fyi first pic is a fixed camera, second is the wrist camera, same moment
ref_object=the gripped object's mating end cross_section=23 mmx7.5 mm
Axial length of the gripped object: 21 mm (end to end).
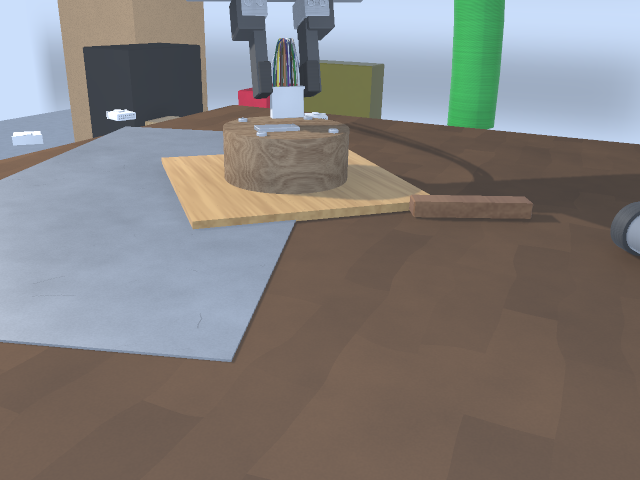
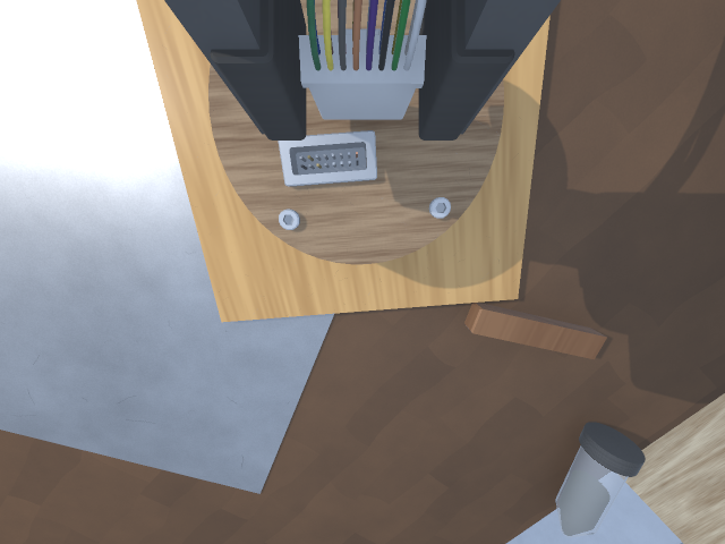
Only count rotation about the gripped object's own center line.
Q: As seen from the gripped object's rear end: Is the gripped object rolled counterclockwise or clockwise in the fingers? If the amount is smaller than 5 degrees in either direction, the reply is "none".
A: none
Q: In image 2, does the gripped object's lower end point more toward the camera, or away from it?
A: away
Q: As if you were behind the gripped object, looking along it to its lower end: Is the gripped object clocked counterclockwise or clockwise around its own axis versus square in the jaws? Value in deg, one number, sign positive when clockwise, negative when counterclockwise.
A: 0
